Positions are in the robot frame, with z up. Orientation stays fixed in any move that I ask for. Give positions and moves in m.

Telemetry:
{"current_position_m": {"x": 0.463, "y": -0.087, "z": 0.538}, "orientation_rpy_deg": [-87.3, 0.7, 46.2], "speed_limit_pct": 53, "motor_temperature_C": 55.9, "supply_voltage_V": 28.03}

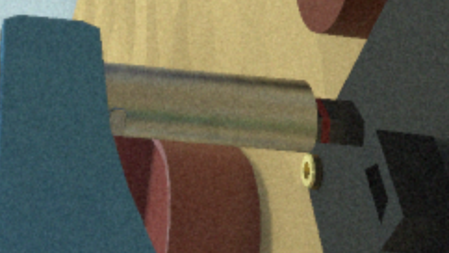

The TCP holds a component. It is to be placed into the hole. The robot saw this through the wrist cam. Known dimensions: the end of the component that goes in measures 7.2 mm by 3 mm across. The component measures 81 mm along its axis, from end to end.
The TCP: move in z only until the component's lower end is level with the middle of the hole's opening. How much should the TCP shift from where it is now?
{"x": 0.000, "y": 0.000, "z": -0.003}
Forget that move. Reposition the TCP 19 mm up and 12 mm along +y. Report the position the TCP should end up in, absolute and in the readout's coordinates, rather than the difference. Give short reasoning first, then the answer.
Now at {"x": 0.463, "y": -0.087, "z": 0.538}
Move by {"x": 0.000, "y": 0.012, "z": 0.019}
x: 0.463 + 0.000 = 0.463
y: -0.087 + 0.012 = -0.075
z: 0.538 + 0.019 = 0.557
Answer: {"x": 0.463, "y": -0.075, "z": 0.557}
